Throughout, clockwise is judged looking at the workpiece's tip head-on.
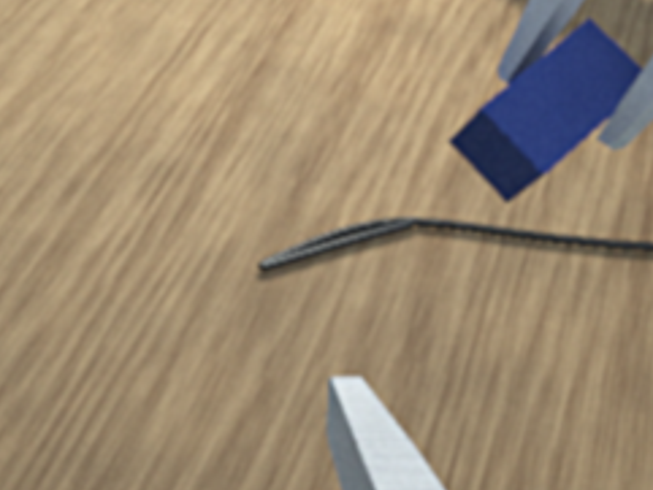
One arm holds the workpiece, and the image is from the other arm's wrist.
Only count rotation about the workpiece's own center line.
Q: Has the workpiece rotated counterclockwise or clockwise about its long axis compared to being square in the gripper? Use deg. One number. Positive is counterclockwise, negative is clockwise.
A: -22

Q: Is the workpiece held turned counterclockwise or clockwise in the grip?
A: Clockwise
